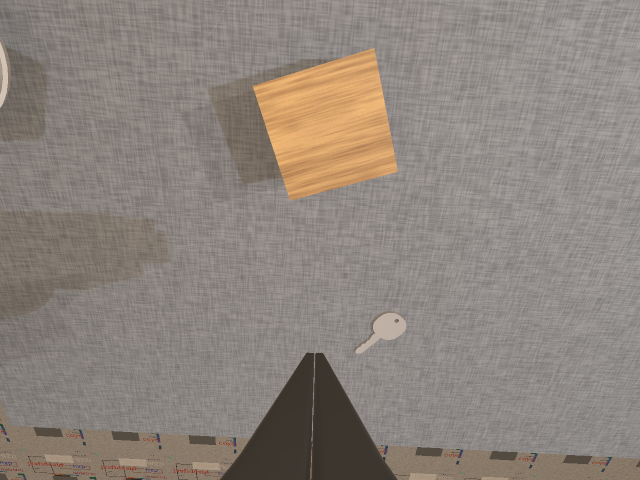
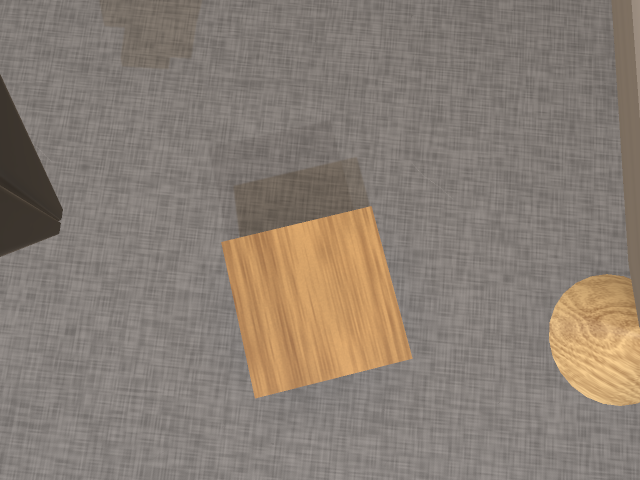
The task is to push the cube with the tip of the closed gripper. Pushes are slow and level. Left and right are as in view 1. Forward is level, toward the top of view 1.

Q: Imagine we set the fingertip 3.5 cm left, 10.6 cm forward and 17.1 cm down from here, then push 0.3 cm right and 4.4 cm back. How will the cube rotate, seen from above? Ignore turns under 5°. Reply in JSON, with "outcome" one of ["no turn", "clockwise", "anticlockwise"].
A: {"outcome": "anticlockwise"}
